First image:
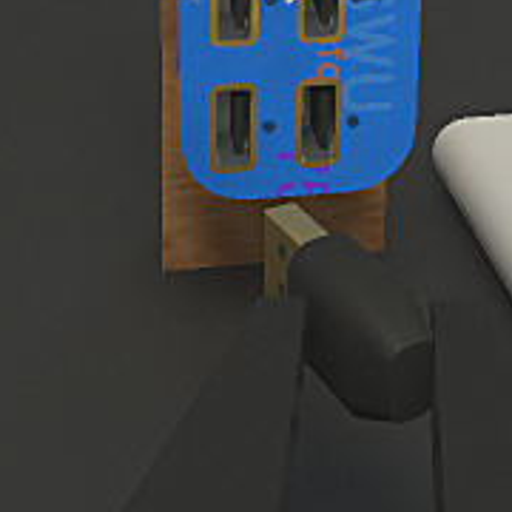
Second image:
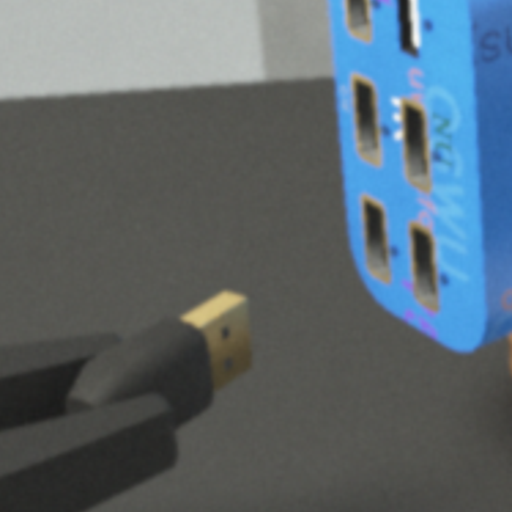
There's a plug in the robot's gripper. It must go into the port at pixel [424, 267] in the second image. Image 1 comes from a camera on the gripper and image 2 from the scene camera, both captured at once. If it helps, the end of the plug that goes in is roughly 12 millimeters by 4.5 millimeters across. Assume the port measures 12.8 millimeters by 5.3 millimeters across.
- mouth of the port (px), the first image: x=318, y=123
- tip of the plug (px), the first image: x=278, y=247
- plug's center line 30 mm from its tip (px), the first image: x=395, y=363
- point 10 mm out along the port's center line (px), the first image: x=327, y=151
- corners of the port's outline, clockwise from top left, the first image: x=302, y=85, x=336, y=84, x=334, y=159, x=301, y=161
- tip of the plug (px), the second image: x=239, y=329
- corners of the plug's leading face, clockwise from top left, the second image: x=224, y=290, x=247, y=297, x=253, y=367, x=230, y=360
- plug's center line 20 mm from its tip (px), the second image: x=150, y=385
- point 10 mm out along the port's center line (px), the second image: x=371, y=287
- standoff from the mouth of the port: 28.5 mm
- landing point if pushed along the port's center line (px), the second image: x=392, y=270
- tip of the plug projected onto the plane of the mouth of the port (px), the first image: x=259, y=151
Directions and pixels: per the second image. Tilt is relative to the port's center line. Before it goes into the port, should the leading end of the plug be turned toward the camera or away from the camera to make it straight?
toward
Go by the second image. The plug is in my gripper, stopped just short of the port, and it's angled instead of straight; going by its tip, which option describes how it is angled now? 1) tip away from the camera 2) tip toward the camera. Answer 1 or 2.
1
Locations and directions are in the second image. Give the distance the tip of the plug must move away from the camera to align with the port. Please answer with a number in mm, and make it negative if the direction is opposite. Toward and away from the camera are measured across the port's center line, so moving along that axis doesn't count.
-10.0
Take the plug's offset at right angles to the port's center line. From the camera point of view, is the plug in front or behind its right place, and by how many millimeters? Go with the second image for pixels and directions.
Behind, 10.0 mm
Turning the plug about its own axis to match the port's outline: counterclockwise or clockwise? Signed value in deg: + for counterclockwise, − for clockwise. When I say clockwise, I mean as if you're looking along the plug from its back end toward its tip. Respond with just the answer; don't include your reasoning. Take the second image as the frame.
0
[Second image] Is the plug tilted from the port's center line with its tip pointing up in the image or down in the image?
up
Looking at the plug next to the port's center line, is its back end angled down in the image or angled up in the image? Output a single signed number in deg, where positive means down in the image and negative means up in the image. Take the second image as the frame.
+8
